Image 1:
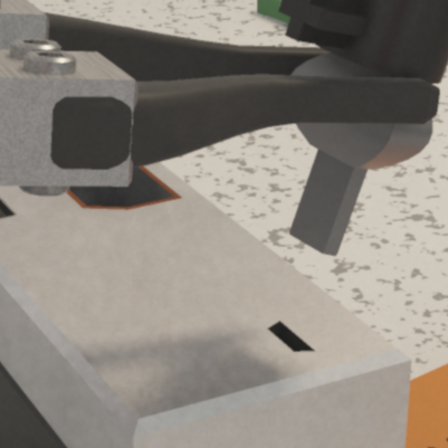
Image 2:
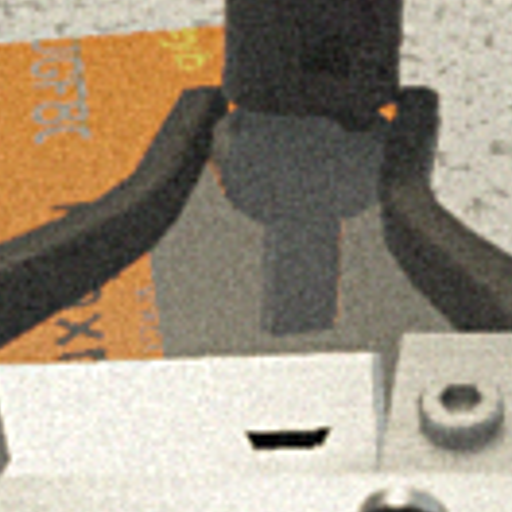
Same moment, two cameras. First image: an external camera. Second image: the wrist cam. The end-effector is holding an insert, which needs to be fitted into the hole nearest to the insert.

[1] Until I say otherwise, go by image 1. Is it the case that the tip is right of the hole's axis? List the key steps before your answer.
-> Tip at (310, 244), hole at (288, 337)
Gap along the axis ≈ 14.3 mm
Pushed straight in, it lands at (306, 336)
Its miss has a component of 17.8 px right
Scale that way ≈ 7.26 px/mm
Offset = 17.8 / 7.26 = 2.5 mm
Answer: Yes
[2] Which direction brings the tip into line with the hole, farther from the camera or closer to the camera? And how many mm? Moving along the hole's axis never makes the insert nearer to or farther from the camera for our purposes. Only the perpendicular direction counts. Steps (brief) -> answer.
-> Image 1: tip at (310, 244), hole at (288, 337)
Image 2: tip at (302, 329), hole at (288, 439)
Let g be the gap along the axis, d the offset away from image 1's camera, and s the offset to the right in image 1
s ≈ 2.4 mm
In image 1 it looks 12.6 mm out along the axis: 0.87 g + 0.49 d = 12.6
In image 2 it looks 0.8 mm across the axis (right is positive): -0.87 d + 0.49 s = 0.8
Solving: g = 14.2 mm, d = 0.4 mm
Answer: Closer, 0.4 mm
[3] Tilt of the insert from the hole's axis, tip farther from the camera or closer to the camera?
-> Closer
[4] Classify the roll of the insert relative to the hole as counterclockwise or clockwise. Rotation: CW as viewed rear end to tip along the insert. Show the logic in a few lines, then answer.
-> Across its tip, its midline runs from (289, 232) to (331, 256)
Matched to the hole, that would run from (294, 232) to (326, 256)
So it's rolled about 14° counterclockwise
Answer: Counterclockwise
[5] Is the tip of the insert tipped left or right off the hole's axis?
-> Left
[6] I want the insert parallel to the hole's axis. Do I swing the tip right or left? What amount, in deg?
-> Right, 17°
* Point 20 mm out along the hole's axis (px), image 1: (292, 206)
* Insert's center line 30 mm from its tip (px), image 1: (386, 28)
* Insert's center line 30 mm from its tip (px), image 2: (313, 50)
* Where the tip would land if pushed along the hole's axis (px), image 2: (296, 421)
